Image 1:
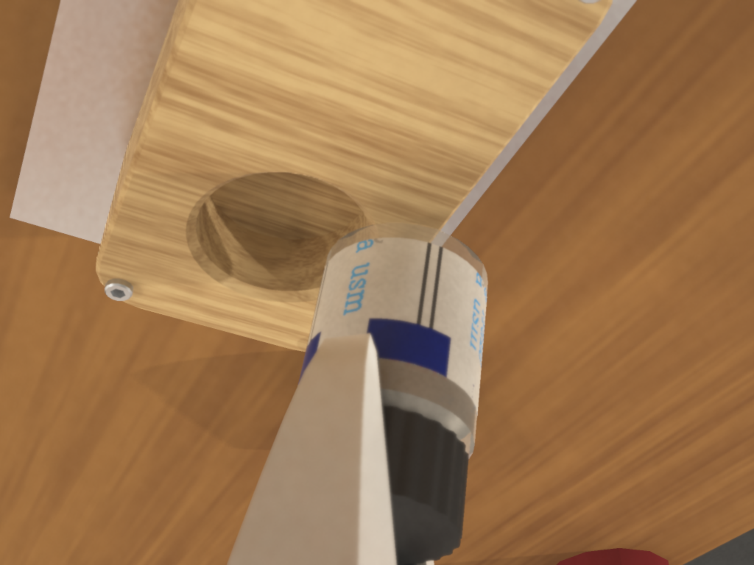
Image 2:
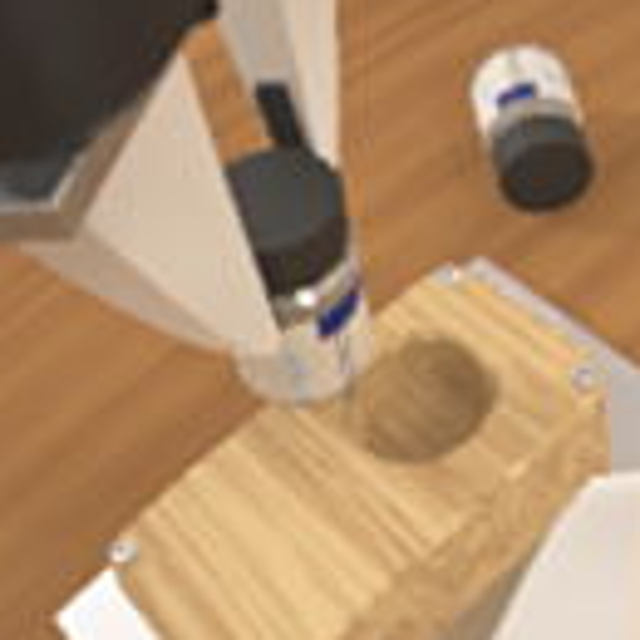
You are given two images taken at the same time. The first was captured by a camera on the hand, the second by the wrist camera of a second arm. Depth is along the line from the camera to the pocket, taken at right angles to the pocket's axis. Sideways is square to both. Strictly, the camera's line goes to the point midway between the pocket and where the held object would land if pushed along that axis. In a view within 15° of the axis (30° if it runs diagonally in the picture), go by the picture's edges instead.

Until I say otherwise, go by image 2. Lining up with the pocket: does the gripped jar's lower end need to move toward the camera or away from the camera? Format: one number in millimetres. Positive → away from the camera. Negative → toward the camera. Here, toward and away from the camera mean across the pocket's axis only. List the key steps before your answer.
Image 2: leading end at [307, 359], pocket at [417, 394]
Image 1: leading end at [407, 268], pocket at [283, 242]
Let g be the gap along the axis, d the offset away from image 2's camera, and s the offset to the right in image 2
s ≈ -17.6 mm
In image 2 it looks 14.4 mm out along the axis: 0.62 g + 0.78 d + 0.05 s = 14.4
In image 1 it looks 20.8 mm across the axis (right is positive): 0.79 d - 0.61 s = 20.8
Solving: g = 8.6 mm, d = 12.7 mm
Answer: -12.7
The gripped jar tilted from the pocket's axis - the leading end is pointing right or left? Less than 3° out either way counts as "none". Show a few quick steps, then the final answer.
Leading end at [307, 359]
30 mm back along its center line: [283, 258]
If it were straight, that would be at [260, 258]
The difference has a component of 21.2 px right
At about 5.56 px/mm, that's 21.2 / 5.56 = 3.8 mm
Its tail end leans asin(3.8 / 30) = 7° that way, so its leading end points left
Answer: left
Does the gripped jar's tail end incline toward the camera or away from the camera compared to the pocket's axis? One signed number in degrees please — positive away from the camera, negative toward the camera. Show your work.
If it were straight, the gripped jar would be seen about 42° from end-on
It's seen about 39° from end-on
Its tail end leans 42 - 39 = 3° toward the camera, so its leading end points away from the camera
Answer: -3
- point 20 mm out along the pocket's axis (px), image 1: [274, 334]
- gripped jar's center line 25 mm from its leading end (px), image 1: [387, 397]
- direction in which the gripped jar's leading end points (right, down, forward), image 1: [0.14, -0.78, 0.61]
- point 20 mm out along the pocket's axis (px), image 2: [394, 331]
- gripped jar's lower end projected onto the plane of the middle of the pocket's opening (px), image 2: [319, 385]
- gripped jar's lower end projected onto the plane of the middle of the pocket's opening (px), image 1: [406, 230]
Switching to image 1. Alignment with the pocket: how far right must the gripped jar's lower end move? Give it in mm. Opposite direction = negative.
-21.3
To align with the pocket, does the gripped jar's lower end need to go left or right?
left
